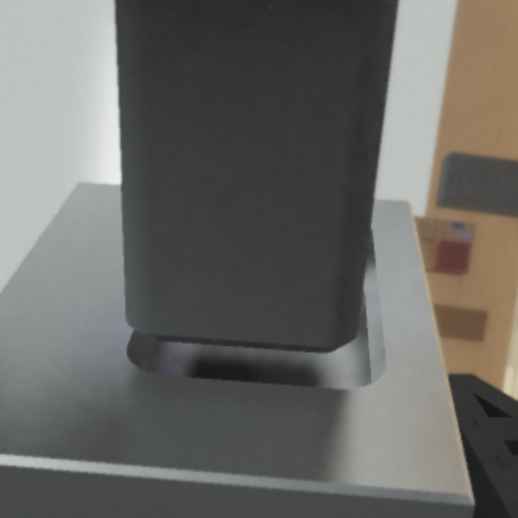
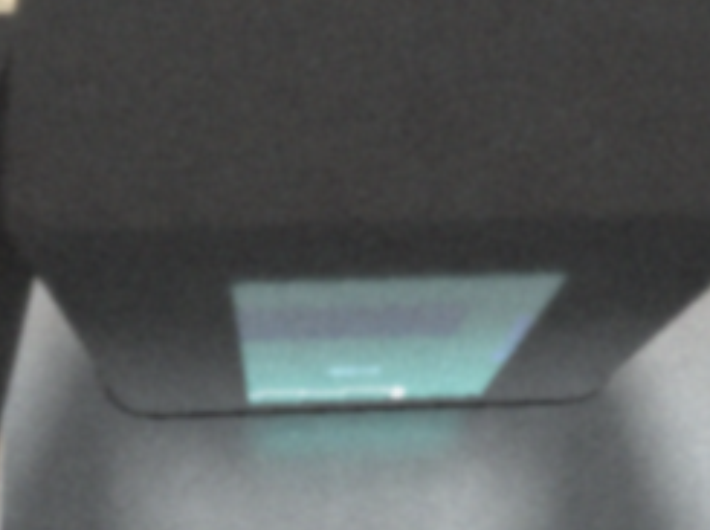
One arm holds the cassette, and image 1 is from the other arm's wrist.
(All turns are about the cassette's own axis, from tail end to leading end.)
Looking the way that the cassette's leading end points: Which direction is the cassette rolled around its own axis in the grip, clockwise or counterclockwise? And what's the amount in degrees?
Counterclockwise, 2.5°
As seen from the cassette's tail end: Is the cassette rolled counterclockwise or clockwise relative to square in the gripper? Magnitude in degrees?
Counterclockwise, 2.5°
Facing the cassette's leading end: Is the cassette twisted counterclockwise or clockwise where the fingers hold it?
Clockwise
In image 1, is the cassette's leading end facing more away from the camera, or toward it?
Away
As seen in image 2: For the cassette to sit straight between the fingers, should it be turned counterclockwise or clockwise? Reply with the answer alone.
Clockwise
